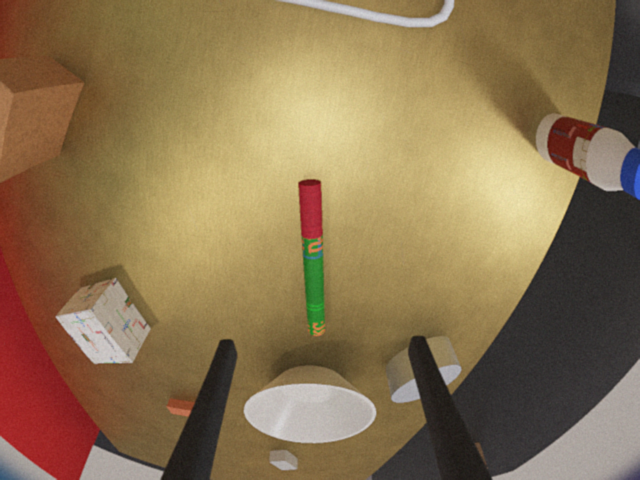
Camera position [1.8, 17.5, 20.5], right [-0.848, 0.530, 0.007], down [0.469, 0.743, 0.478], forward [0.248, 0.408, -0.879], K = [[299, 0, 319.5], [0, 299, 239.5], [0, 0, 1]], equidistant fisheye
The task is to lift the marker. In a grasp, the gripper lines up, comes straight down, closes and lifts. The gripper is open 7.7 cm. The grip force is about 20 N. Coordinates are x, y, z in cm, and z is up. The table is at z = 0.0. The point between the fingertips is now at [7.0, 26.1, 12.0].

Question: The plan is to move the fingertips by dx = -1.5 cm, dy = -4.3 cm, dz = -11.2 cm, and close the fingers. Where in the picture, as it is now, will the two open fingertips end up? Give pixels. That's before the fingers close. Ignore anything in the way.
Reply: [249, 175] and [361, 172]

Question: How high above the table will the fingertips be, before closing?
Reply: 0.8 cm

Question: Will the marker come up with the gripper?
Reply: No.

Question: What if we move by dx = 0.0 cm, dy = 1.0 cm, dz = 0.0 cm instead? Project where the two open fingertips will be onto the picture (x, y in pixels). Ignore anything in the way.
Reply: [249, 360] and [416, 355]

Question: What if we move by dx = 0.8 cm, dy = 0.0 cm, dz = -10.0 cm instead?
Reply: [258, 245] and [364, 243]
